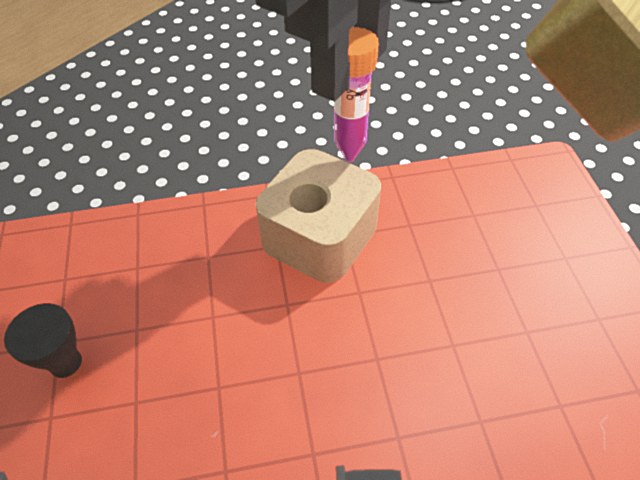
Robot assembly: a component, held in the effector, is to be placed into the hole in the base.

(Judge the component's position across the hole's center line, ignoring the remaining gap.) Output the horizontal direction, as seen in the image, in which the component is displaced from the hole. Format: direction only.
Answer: right
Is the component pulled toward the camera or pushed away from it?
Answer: pushed
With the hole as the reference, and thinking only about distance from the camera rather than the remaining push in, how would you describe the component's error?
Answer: Further from the camera than the target
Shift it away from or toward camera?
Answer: Toward
